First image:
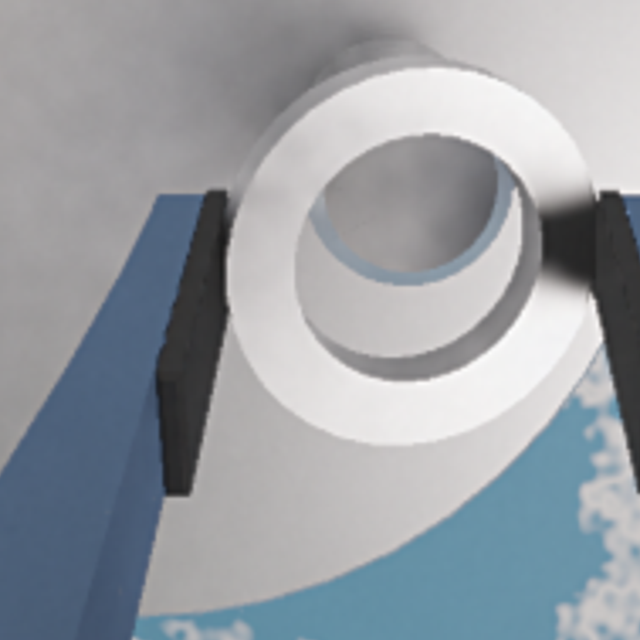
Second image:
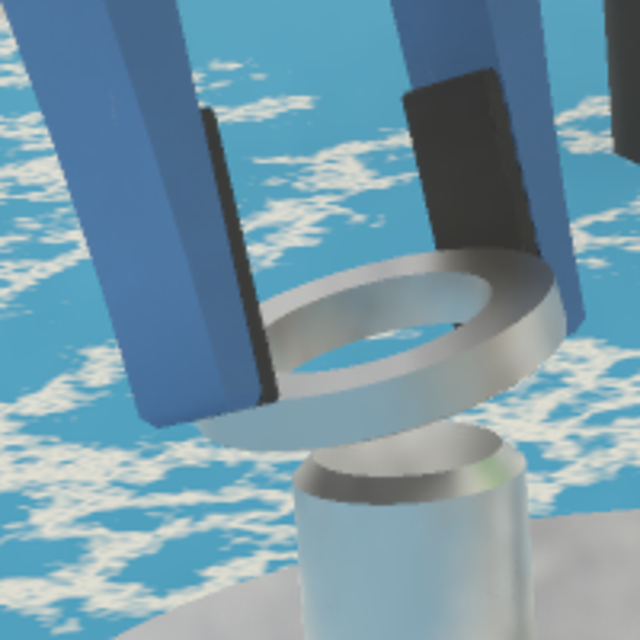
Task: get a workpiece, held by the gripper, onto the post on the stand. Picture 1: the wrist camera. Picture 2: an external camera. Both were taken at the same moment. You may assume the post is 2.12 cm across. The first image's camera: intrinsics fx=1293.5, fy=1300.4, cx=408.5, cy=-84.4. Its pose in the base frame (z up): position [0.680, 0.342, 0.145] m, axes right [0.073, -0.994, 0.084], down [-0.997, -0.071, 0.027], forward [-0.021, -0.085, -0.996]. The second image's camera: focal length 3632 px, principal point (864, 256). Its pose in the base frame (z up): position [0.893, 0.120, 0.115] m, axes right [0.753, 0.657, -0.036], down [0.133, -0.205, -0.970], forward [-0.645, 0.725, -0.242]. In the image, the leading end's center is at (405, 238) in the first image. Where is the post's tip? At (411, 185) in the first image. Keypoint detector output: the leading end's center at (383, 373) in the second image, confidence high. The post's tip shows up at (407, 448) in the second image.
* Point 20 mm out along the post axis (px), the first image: (431, 241)
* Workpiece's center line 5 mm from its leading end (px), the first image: (420, 258)
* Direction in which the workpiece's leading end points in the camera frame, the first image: [-0.26, -0.12, 0.96]
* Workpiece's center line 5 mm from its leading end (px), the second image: (369, 323)
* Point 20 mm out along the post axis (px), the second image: (393, 234)
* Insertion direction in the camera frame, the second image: [0.04, 0.97, 0.24]
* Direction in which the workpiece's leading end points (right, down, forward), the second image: [0.22, 0.92, 0.32]
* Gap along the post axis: 6.3 mm
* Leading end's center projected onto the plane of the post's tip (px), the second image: (388, 439)
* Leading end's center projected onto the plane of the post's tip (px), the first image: (400, 220)
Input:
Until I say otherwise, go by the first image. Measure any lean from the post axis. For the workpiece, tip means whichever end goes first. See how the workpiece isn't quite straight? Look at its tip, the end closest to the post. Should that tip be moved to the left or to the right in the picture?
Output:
Right
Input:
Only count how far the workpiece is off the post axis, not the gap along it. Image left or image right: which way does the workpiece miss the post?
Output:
Image left
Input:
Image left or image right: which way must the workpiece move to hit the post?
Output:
Image right
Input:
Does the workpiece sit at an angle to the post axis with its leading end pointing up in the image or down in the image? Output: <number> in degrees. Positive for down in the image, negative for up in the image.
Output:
-5
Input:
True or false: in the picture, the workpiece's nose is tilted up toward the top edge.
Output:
True
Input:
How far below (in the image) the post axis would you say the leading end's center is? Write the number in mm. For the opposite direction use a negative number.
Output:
3.5
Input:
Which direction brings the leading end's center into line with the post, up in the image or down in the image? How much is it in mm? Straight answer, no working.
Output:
Up, 3.5 mm
